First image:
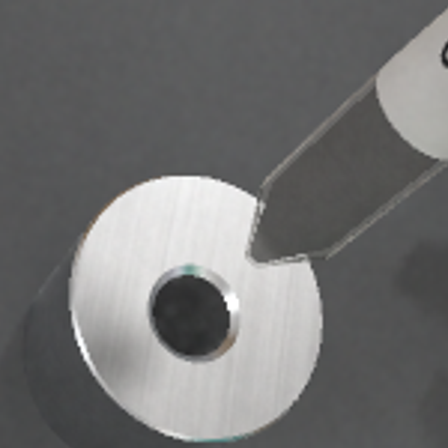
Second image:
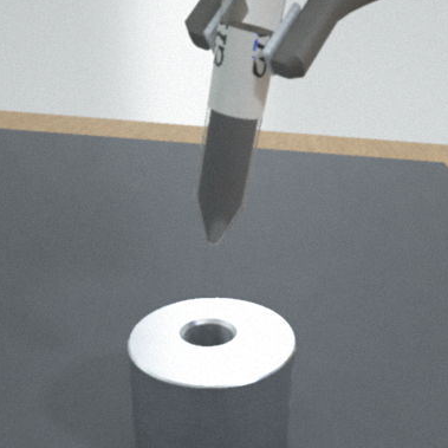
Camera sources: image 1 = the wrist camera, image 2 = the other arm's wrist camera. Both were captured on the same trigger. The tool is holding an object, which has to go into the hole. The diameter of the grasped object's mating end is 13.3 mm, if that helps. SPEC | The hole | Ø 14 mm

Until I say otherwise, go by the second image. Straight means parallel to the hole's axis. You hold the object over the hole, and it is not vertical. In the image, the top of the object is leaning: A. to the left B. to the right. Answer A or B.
B

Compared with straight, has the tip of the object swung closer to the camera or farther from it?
farther

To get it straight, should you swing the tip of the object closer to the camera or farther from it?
closer

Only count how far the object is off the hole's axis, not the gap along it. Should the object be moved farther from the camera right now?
No

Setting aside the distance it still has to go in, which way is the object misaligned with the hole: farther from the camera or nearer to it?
Farther
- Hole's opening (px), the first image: [195, 313]
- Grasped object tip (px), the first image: [255, 257]
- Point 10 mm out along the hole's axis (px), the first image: [220, 295]
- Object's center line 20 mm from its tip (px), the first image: [338, 182]
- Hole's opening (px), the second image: [208, 331]
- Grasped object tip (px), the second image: [212, 242]
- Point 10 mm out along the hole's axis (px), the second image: [208, 300]
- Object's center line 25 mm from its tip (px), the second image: [227, 154]
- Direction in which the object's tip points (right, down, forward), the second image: [-0.23, 0.84, 0.49]
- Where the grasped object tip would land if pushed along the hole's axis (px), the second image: [211, 328]
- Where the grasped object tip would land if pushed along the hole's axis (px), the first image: [183, 309]

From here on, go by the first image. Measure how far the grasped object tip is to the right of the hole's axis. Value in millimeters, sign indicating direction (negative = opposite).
-2

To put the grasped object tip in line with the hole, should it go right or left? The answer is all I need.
Right
